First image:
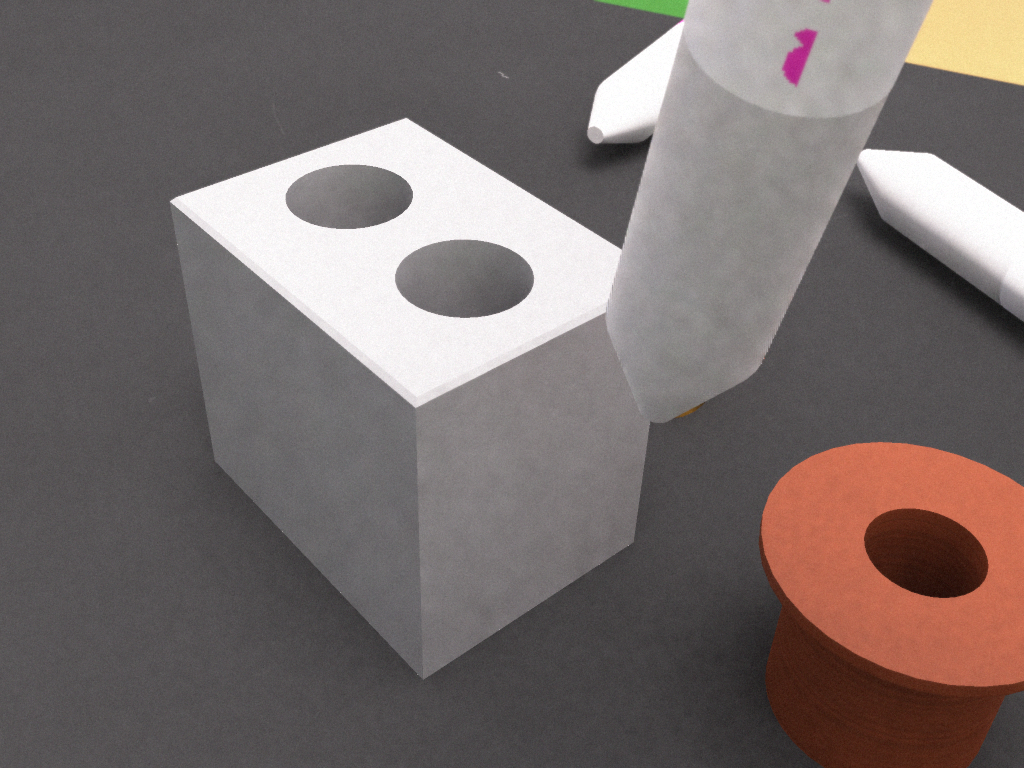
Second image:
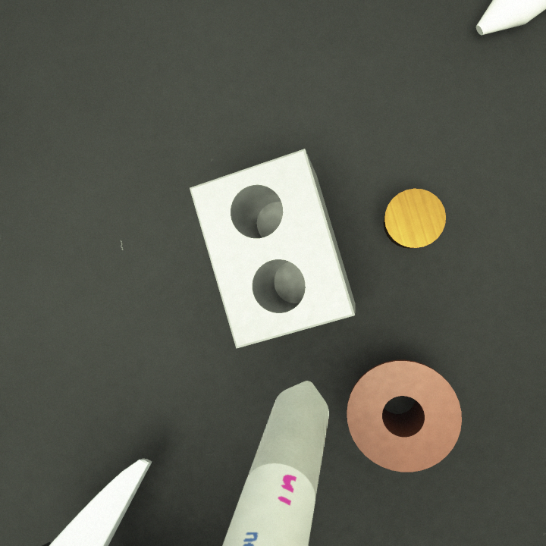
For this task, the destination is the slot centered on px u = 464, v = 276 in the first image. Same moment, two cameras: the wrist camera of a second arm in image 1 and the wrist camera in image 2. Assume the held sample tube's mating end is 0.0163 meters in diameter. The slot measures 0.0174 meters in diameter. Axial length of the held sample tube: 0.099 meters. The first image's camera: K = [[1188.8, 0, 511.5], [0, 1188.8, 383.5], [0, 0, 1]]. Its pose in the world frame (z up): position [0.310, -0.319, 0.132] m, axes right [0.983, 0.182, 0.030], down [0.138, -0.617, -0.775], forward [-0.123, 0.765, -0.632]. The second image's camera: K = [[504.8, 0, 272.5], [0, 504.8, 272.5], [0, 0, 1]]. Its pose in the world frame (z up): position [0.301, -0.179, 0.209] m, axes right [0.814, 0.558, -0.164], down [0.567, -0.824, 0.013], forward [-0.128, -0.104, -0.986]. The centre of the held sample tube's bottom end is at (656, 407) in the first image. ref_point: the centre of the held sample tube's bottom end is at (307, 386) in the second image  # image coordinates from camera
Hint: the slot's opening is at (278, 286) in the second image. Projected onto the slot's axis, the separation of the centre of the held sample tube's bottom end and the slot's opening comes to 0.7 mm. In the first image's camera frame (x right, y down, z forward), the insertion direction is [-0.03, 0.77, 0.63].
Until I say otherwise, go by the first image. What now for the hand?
Swing the held sample tube's tail end 5° left and 15° farther from the camera, pivoting on its tip. Shift the held sample tube 23.2 mm left and 23.7 mm farther from the camera. Then guide it straight in.
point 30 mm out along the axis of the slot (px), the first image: (466, 47)
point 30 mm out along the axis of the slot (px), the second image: (261, 290)
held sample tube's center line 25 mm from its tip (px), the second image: (295, 432)
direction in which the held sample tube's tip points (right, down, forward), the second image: [0.19, -0.29, 0.94]
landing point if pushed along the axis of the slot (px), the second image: (307, 386)
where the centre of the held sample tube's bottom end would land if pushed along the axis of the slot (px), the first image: (656, 412)
